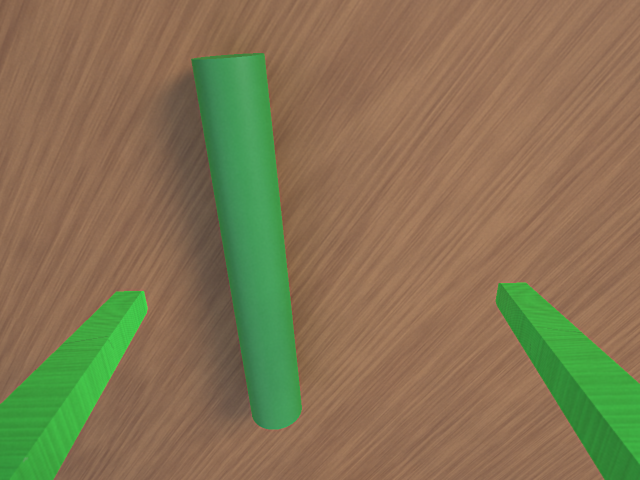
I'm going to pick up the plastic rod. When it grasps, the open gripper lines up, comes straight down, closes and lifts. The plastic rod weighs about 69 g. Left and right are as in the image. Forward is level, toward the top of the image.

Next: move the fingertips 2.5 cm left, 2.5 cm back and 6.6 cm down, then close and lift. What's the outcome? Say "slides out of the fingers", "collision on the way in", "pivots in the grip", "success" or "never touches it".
success
